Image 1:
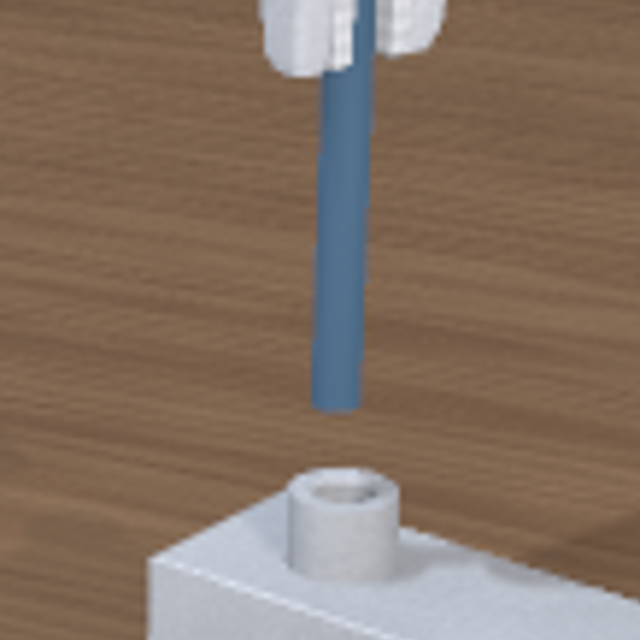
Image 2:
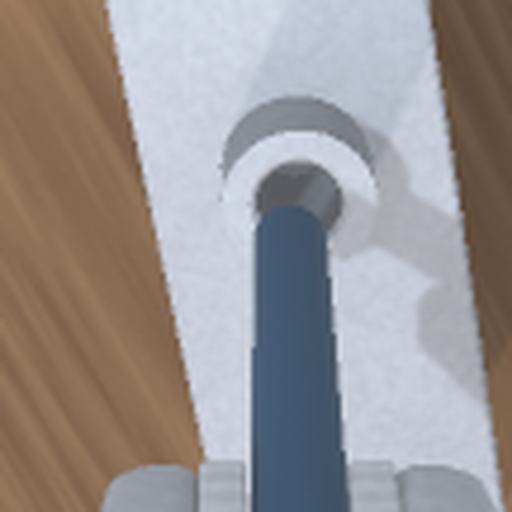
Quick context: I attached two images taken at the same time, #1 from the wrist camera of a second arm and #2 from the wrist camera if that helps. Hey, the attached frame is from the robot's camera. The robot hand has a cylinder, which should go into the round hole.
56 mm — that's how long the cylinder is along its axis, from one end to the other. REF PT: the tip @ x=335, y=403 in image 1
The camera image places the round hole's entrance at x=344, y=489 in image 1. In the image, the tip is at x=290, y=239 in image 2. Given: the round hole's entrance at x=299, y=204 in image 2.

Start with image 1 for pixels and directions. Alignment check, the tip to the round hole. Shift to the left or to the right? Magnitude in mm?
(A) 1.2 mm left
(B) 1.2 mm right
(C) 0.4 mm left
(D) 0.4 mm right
B
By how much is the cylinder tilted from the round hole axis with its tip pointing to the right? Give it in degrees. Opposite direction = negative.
1
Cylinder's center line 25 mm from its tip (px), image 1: x=345, y=130
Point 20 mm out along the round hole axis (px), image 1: x=355, y=278
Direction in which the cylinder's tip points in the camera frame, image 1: [0.02, 0.90, 0.44]
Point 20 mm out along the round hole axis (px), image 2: x=309, y=334
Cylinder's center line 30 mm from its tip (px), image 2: x=299, y=473
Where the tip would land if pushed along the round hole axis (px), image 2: x=287, y=191
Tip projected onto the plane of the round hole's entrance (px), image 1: x=331, y=489
